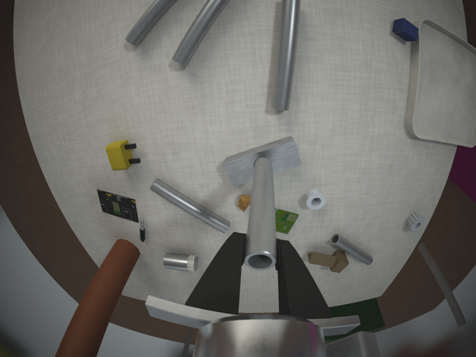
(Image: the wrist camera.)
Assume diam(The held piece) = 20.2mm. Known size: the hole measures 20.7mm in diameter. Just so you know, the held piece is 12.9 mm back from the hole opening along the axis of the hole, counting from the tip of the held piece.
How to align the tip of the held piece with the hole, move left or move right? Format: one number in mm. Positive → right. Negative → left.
-1.3
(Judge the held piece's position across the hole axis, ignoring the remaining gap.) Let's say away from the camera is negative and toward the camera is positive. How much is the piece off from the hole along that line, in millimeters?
+5.7 mm
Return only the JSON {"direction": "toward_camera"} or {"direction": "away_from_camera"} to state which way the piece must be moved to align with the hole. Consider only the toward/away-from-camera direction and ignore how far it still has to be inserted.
{"direction": "away_from_camera"}
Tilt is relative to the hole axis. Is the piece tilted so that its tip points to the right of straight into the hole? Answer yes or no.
yes
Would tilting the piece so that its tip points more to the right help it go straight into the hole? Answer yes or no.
no
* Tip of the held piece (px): [263, 165]
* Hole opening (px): [262, 165]
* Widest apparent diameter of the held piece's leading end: 18 px
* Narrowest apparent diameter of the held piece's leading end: 16 px
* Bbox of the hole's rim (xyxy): [253, 157, 270, 173]
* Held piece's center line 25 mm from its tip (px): [263, 176]
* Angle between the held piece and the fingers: 3.0°
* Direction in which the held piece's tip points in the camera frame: [0.12, -0.50, 0.86]
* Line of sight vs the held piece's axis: 26.4°
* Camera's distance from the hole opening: 24.2 cm
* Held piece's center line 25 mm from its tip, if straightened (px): [264, 176]
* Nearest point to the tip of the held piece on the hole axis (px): [262, 170]
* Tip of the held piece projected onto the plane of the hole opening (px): [263, 161]
